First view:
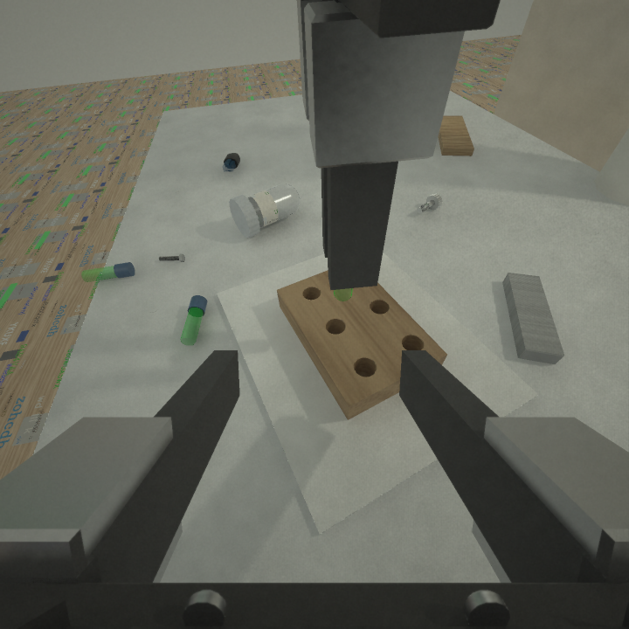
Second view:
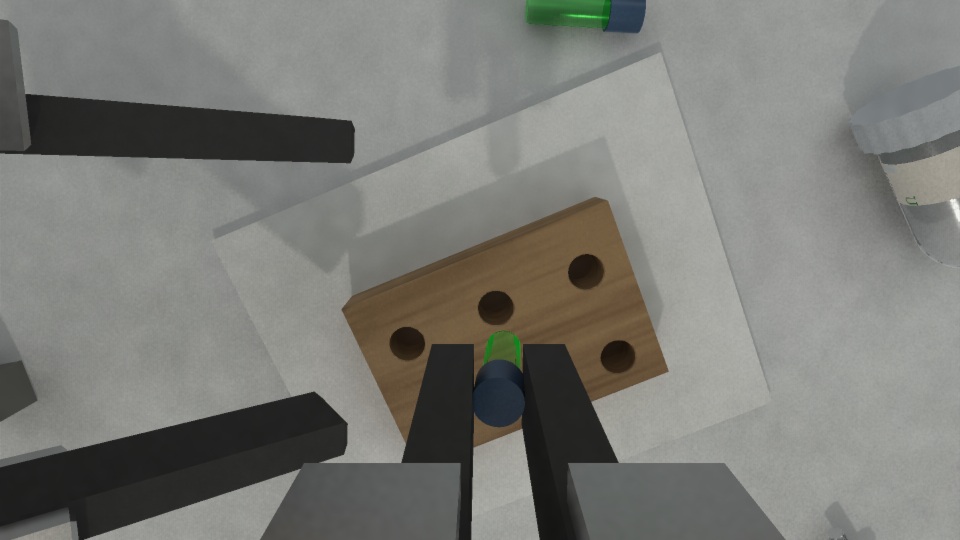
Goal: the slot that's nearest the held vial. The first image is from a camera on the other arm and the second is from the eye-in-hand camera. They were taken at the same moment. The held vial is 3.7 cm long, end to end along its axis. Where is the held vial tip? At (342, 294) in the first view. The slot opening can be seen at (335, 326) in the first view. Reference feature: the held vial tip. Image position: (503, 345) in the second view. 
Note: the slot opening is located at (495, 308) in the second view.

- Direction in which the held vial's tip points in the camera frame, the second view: [0.08, -0.20, 0.98]
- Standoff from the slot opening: 26.1 mm
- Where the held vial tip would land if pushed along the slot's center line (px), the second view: (497, 319)
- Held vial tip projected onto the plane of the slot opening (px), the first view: (341, 324)
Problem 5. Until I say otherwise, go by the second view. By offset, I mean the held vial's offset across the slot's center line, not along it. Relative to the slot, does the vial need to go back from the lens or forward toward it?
Forward toward the lens, 3.9 mm.
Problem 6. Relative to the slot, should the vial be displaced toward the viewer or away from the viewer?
Toward the viewer
